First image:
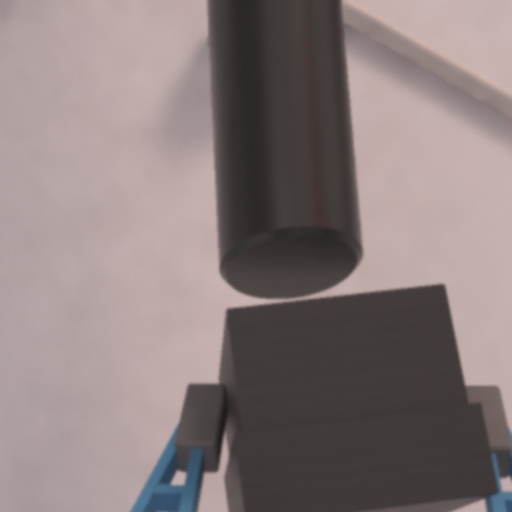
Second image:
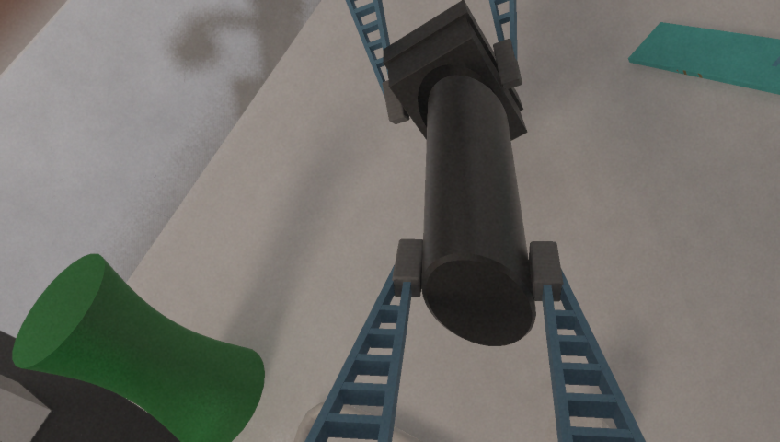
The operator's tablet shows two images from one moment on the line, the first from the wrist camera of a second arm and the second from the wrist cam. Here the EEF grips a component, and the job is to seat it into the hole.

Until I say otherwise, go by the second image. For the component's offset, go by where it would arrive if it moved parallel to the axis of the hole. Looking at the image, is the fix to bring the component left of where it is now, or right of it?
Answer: The fix is to bring it left.
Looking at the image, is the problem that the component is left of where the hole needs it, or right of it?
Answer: It's right of it.
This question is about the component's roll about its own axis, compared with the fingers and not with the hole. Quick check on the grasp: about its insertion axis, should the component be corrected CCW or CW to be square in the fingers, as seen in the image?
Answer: CW
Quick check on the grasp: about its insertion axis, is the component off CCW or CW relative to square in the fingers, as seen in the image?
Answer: CCW
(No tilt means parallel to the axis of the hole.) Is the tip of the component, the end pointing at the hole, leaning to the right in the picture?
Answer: Yes
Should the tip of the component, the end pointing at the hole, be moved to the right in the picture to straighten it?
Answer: No
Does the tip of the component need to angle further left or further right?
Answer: Further left
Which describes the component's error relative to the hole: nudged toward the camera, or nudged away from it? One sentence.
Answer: It's nudged toward the camera.
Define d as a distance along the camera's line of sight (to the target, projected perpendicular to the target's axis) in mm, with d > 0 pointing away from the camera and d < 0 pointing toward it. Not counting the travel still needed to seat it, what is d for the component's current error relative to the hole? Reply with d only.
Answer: -3.6
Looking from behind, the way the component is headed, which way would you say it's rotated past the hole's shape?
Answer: Counterclockwise.
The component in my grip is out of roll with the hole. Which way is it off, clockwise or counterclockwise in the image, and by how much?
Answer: Counterclockwise, by 2°.
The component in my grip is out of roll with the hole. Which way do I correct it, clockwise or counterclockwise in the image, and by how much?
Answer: Clockwise, by 2°.
